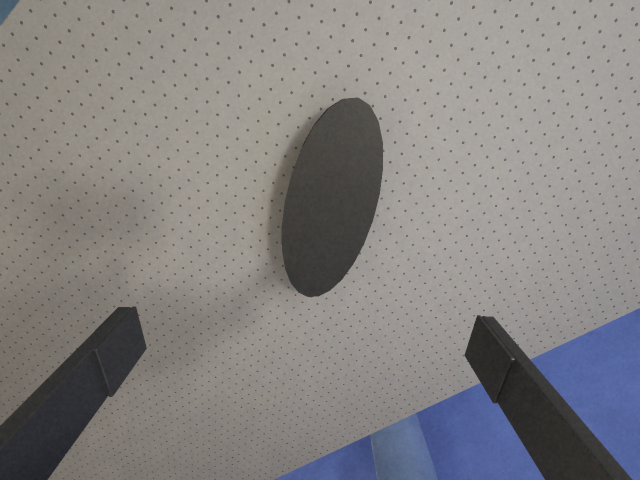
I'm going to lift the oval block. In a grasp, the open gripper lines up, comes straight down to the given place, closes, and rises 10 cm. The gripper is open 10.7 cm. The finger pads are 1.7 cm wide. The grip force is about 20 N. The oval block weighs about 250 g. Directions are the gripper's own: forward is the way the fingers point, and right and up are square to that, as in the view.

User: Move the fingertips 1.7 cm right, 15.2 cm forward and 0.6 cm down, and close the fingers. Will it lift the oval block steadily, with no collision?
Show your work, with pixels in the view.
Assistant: Open fingertips: [267, 205] and [399, 210]
Their height above the table: 2.1 cm
Way in: clear.
The fingers overlap it by 1.0 cm from their tips.
Width at the pads: 7.1 cm
Once gripped, the pads press on it about 5° from head-on.
Weight: about 250 g
Center of mass: [328, 205], 0.2 cm horizontally from the middle of where it's gripped
The pads can hold that.
Answer: Yes.

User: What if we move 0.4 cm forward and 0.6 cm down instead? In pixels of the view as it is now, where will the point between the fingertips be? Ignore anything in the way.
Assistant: [308, 338]

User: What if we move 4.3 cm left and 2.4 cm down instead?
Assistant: [186, 381]
